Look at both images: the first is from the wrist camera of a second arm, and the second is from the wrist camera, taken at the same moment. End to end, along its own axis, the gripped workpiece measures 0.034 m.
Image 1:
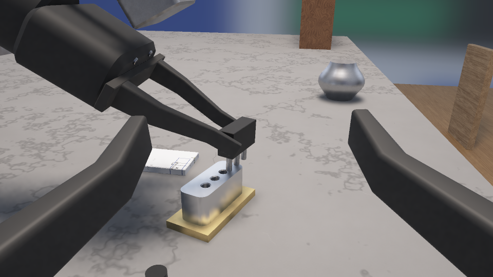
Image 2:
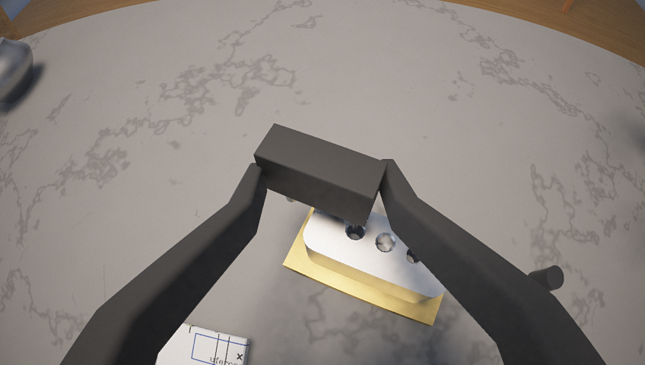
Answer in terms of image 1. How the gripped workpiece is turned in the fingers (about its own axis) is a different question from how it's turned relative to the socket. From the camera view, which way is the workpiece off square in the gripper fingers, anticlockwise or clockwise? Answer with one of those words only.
clockwise
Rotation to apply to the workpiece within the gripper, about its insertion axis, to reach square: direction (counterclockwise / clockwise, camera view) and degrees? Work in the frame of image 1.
counterclockwise, 25°
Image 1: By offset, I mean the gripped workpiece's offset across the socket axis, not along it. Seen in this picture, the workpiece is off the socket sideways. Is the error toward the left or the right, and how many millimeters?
Toward the right, 16.7 mm
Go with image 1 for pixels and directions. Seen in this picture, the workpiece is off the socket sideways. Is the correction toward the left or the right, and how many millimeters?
Toward the left, 16.7 mm
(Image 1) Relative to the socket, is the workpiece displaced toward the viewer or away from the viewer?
Away from the viewer
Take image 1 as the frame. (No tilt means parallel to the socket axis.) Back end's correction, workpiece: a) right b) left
b
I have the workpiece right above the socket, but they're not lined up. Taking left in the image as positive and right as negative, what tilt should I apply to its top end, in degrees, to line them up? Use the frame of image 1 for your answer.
2°
